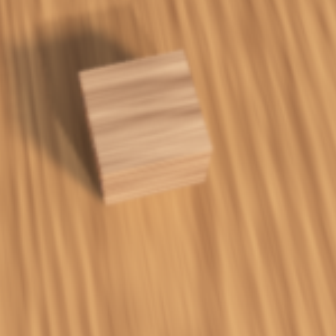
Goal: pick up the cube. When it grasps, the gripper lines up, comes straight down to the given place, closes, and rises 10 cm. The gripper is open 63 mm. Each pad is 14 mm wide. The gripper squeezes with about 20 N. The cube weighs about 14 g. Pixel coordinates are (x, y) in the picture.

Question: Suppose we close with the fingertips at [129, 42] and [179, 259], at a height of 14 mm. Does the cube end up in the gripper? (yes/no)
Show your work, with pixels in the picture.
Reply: Way in: clear.
The fingers overlap it by 14 mm from their tips.
Width at the pads: 29 mm
Once gripped, the pads press on it head-on.
Weight: about 14 g
Center of mass: [143, 128], 1 mm horizontally from the middle of where it's gripped
The pads can hold that.
Answer: yes
